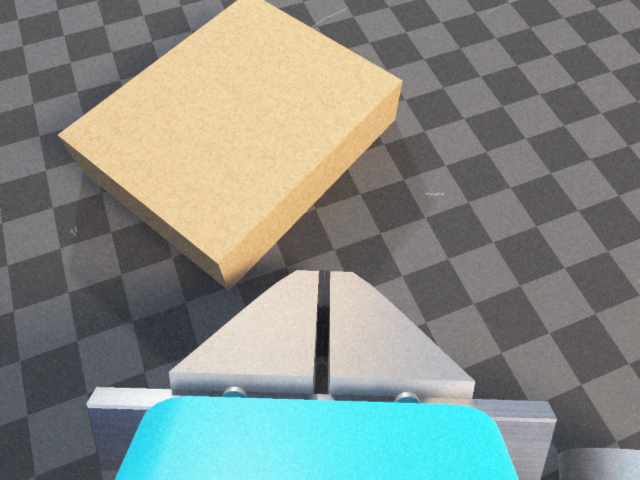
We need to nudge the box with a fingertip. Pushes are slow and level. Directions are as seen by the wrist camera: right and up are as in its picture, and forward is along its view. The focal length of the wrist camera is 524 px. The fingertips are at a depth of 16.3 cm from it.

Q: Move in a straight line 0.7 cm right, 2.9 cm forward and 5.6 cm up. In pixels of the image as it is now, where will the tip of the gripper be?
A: (343, 135)

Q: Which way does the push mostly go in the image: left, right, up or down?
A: up

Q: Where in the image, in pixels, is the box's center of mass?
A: (239, 126)

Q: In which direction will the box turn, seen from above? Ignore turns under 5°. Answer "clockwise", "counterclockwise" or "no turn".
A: counterclockwise

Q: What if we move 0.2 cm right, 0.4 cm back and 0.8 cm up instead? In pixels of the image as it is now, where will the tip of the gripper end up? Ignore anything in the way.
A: (330, 268)

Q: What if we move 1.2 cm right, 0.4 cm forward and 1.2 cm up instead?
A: (360, 254)

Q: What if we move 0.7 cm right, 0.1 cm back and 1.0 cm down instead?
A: (346, 327)
